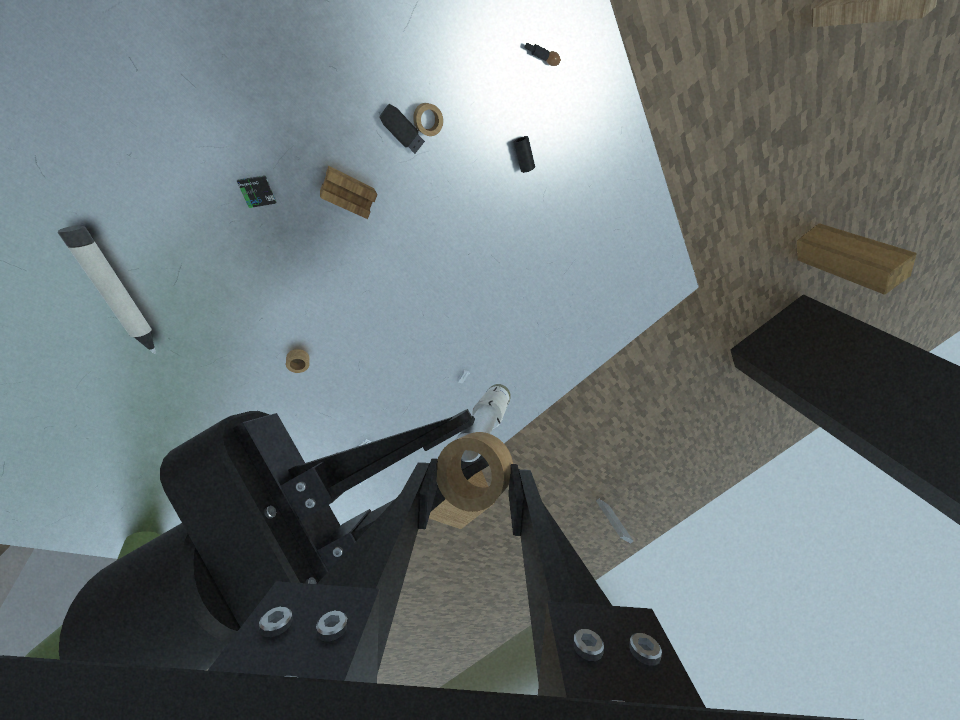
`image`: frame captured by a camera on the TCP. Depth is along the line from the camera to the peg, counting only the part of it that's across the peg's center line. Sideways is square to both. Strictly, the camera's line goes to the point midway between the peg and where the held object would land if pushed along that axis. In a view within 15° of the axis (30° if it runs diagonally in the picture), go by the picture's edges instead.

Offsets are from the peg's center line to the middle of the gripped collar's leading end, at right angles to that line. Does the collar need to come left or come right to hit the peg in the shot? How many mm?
Left, 7.6 mm
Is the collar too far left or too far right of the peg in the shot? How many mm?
Right, 7.6 mm
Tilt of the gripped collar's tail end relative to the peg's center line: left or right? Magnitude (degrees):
12° left
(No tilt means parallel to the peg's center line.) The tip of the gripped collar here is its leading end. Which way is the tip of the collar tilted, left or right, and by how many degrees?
Right, 12 degrees
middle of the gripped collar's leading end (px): (481, 465)
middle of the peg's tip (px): (467, 448)
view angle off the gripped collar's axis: 23°
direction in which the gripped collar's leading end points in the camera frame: [0.32, 0.03, 0.95]
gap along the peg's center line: 14.2 mm
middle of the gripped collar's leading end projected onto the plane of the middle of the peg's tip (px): (486, 452)
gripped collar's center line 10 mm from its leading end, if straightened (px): (476, 475)
